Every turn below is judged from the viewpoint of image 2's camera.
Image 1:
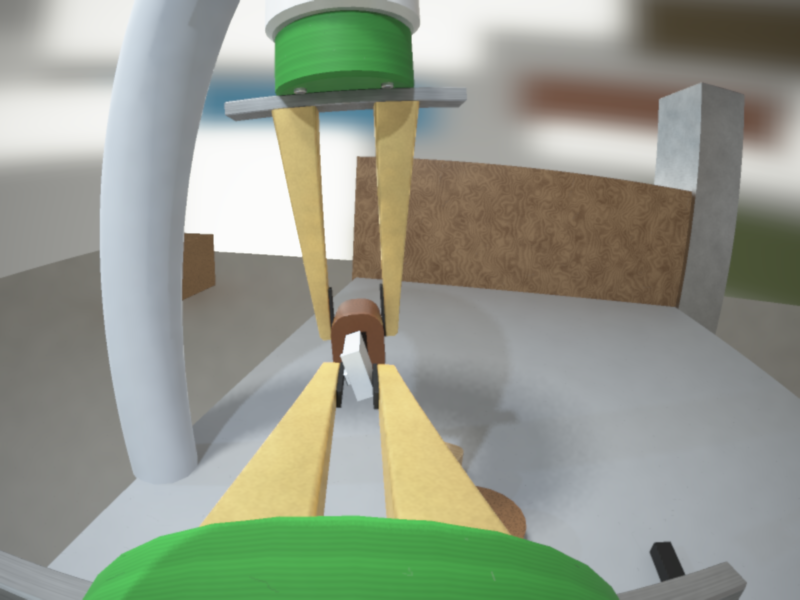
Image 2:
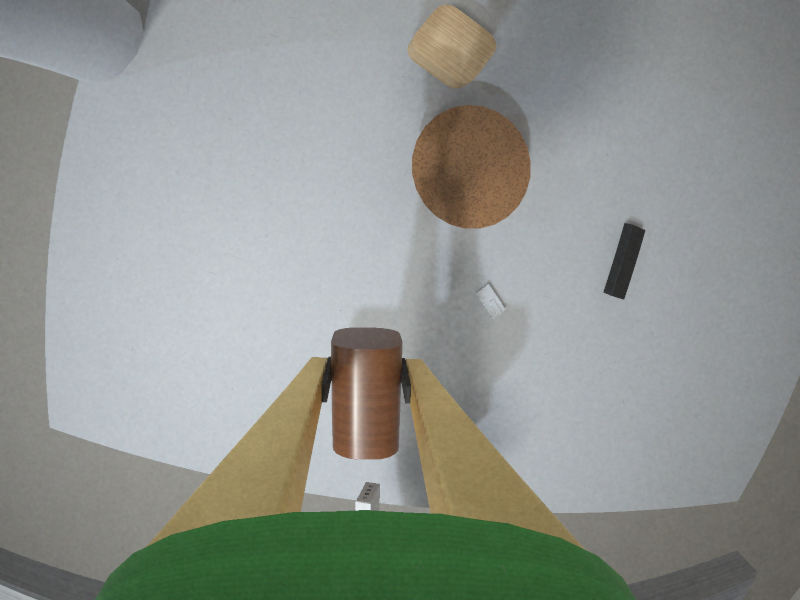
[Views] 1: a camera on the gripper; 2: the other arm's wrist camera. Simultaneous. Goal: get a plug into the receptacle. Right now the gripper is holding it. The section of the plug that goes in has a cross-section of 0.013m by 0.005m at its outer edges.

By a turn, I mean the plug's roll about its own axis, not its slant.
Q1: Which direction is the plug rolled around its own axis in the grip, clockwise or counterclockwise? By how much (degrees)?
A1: Clockwise, 21°
